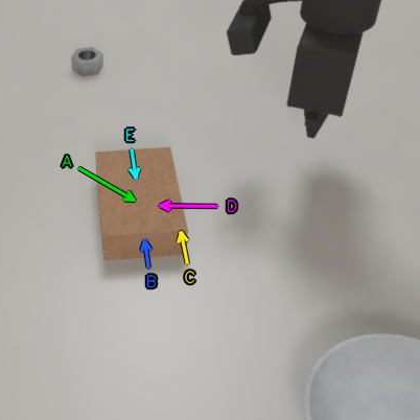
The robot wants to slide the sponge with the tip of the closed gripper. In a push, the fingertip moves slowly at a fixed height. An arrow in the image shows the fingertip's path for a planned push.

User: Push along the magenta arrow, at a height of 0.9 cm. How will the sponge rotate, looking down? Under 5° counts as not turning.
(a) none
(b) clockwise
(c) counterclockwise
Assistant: a
